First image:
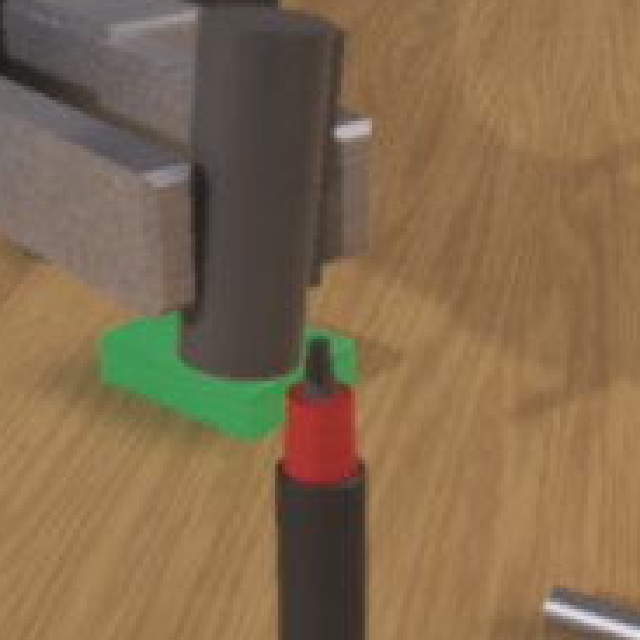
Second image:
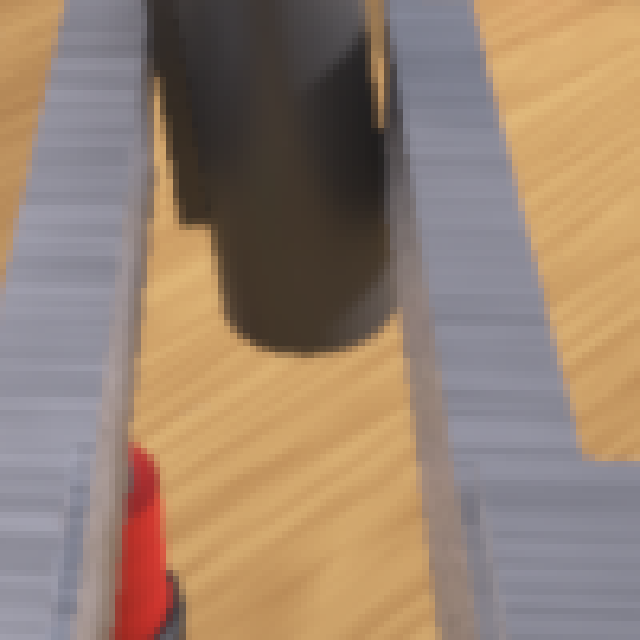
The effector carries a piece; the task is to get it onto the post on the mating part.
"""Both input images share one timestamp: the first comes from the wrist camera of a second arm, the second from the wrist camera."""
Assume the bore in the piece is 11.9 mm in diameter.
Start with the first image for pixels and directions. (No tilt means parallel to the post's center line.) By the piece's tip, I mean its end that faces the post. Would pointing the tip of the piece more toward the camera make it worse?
Yes
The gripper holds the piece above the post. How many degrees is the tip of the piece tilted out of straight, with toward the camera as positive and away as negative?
+4°
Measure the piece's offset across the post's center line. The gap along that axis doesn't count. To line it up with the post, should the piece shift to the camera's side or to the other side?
the other side
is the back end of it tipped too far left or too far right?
right
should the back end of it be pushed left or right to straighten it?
left
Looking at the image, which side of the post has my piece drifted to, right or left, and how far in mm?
Left, 10.3 mm
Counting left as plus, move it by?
-10.3 mm
